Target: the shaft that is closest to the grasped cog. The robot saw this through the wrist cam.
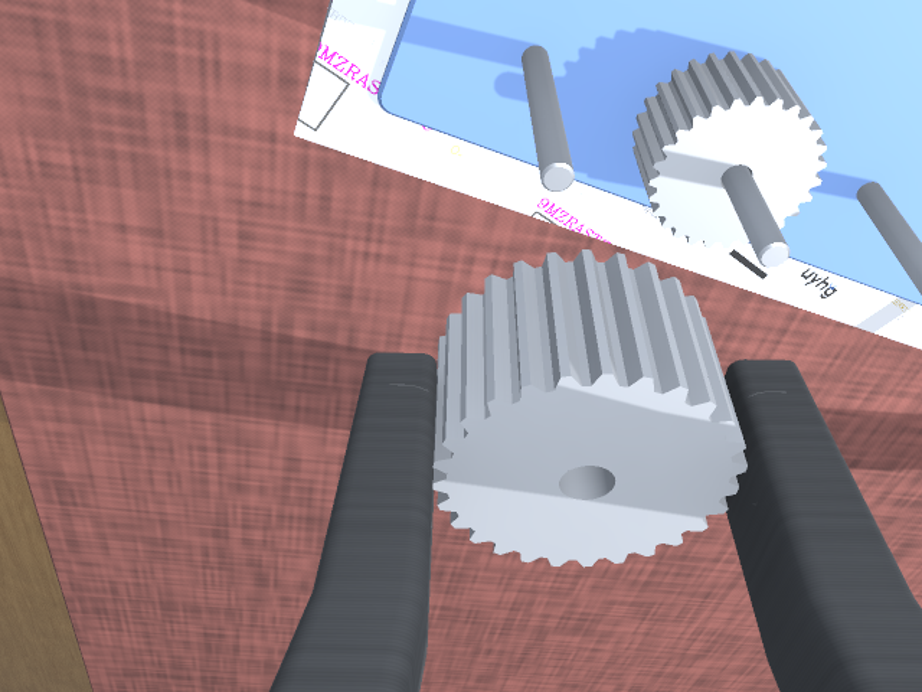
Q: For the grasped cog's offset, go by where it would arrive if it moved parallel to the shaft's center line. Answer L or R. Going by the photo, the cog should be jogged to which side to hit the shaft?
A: R
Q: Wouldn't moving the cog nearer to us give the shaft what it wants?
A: Yes
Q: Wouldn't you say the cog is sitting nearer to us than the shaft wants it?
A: No
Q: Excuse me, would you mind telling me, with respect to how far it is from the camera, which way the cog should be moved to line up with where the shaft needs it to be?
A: Nearer the camera
